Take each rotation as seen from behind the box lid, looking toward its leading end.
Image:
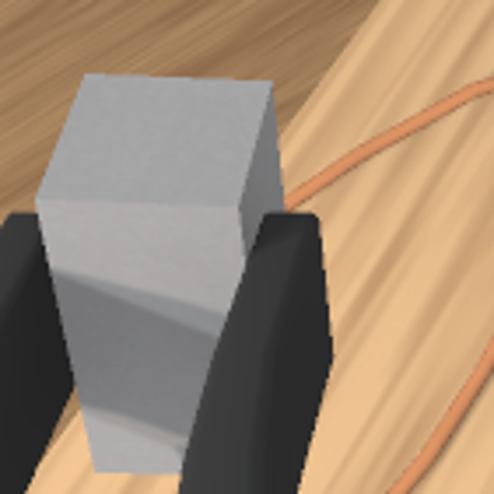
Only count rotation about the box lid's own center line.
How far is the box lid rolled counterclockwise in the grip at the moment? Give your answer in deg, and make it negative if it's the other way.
-3.6
